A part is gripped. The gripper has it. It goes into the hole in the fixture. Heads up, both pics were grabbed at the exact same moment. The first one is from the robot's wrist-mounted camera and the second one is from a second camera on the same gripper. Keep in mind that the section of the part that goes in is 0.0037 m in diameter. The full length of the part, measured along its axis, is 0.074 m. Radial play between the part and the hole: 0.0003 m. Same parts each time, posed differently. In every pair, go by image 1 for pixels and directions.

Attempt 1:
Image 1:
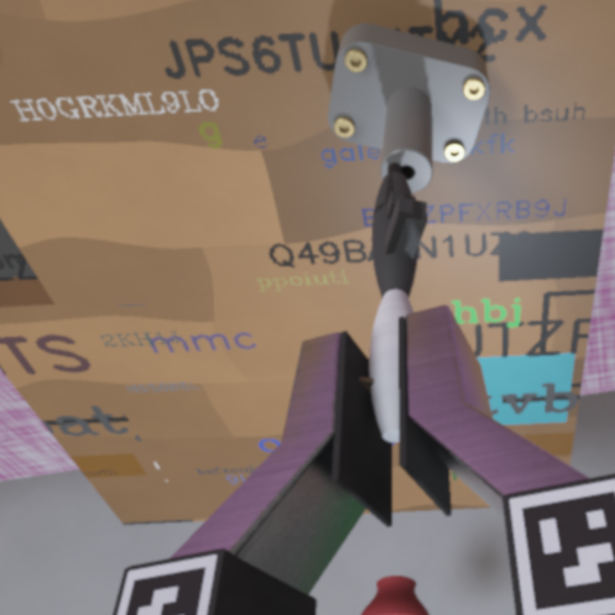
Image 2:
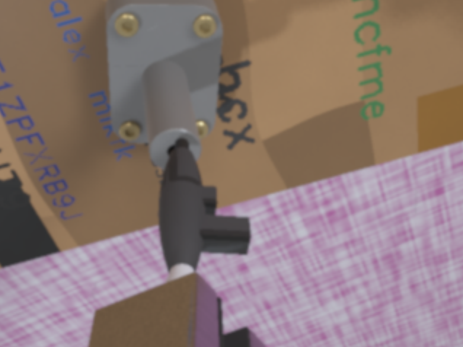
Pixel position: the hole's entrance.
(406, 172)

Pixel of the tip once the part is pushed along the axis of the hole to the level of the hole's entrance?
(394, 165)

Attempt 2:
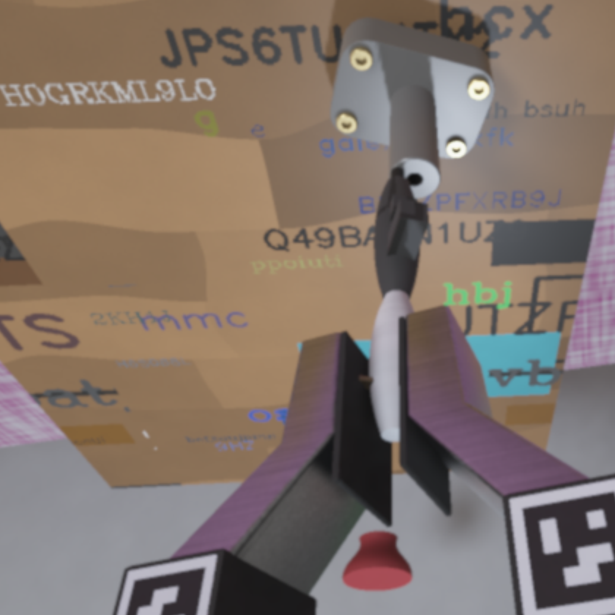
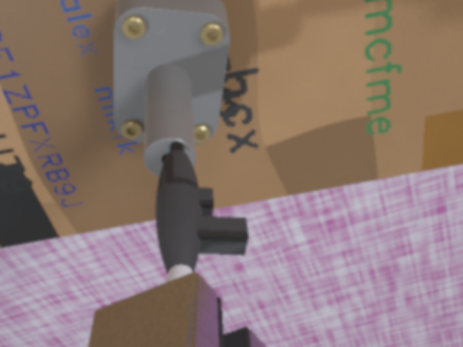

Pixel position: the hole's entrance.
(414, 179)

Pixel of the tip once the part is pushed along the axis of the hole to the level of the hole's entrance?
(397, 171)

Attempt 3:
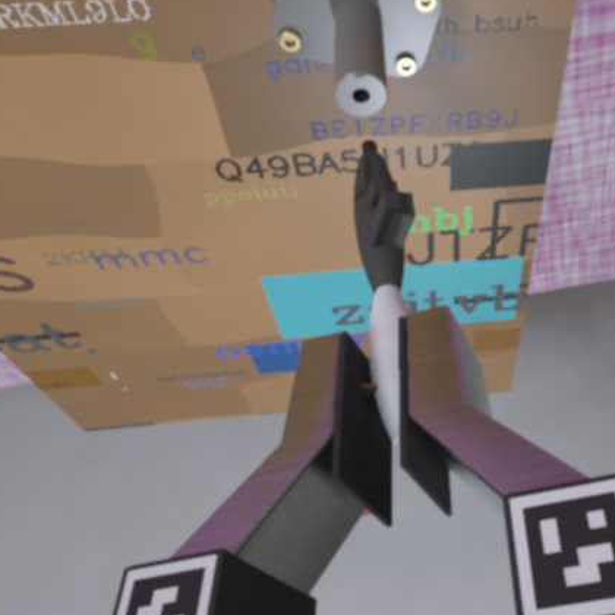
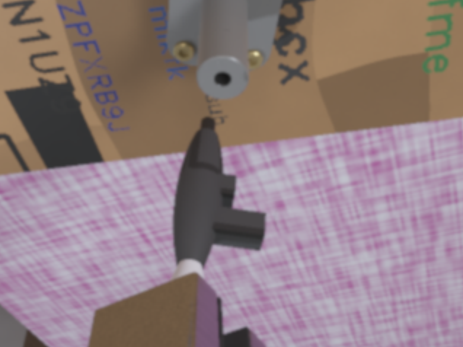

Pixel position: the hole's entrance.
(361, 95)

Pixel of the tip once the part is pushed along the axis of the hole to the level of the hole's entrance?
(367, 107)

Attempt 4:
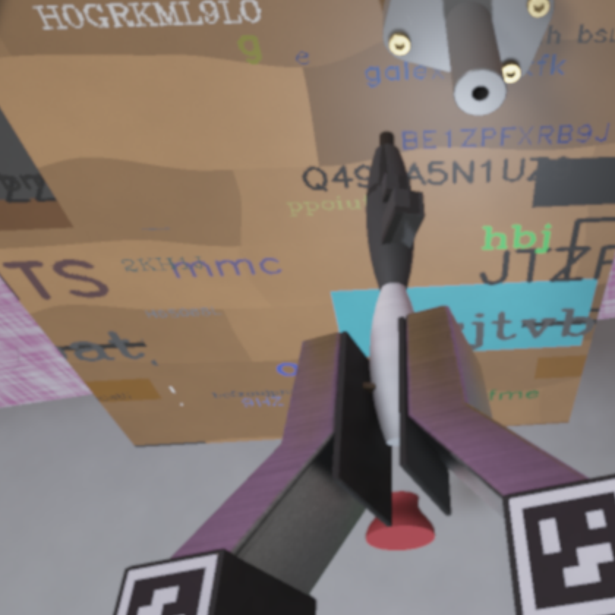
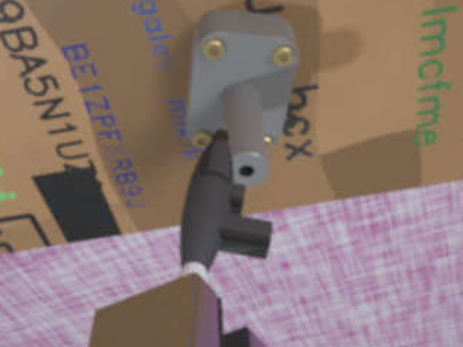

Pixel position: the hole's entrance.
(480, 93)

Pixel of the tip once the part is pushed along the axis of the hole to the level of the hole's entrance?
(386, 108)

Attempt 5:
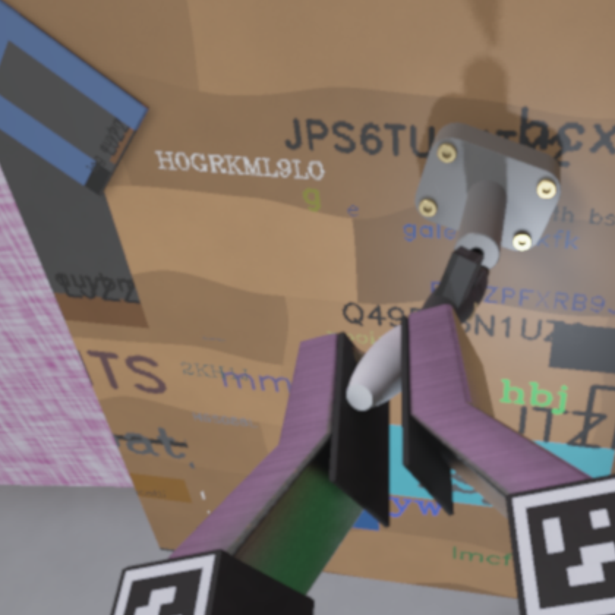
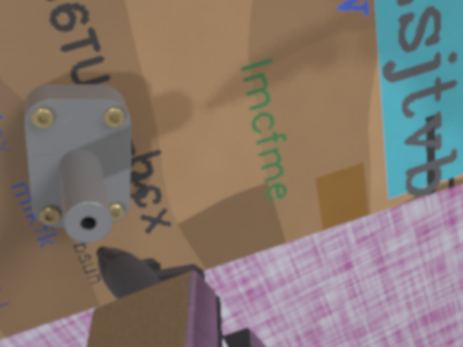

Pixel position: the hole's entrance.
(476, 253)

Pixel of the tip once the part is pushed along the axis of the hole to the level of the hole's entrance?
(487, 248)

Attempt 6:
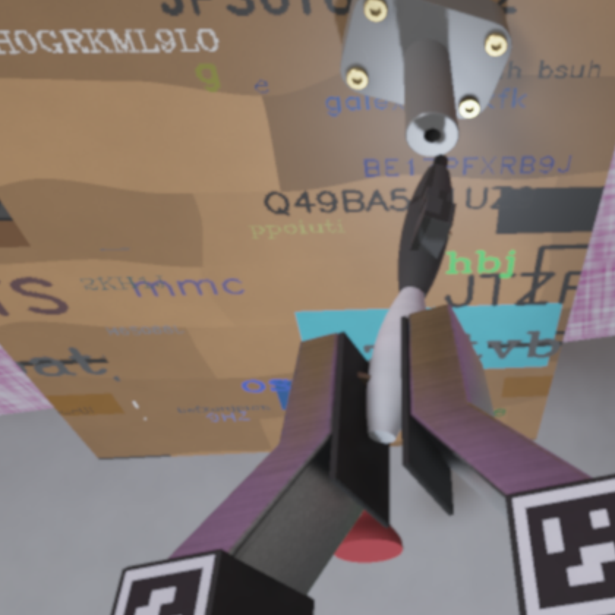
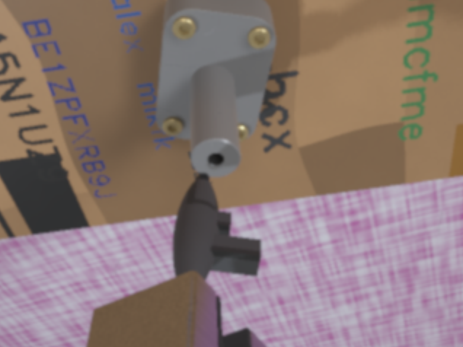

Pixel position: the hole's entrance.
(432, 135)

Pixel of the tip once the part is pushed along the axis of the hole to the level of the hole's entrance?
(440, 148)
